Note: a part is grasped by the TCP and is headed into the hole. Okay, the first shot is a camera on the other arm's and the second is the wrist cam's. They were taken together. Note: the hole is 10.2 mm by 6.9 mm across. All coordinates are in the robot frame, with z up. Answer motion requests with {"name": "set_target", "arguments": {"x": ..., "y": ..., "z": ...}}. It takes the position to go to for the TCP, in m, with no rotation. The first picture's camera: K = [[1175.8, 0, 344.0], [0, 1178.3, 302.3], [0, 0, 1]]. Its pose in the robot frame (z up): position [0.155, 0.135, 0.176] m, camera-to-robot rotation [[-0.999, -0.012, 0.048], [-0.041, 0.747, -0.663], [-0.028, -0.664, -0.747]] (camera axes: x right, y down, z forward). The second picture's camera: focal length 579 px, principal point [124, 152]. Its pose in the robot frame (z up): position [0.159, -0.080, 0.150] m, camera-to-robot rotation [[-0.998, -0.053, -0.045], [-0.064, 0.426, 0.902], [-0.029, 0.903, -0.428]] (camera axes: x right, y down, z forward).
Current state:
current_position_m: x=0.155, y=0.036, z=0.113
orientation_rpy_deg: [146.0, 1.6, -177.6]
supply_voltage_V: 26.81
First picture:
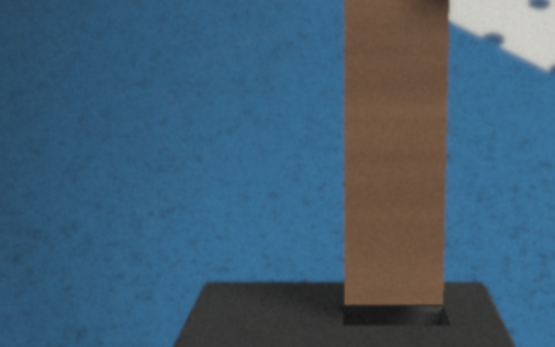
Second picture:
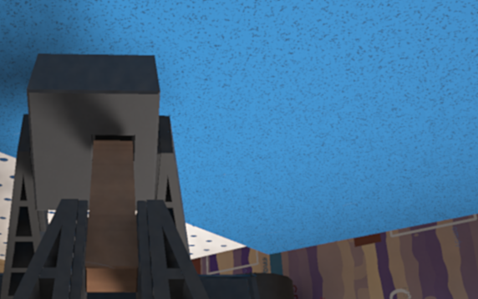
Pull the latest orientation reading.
[146.0, 1.6, -177.6]

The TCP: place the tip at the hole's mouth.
{"name": "set_target", "arguments": {"x": 0.155, "y": 0.037, "z": 0.112}}
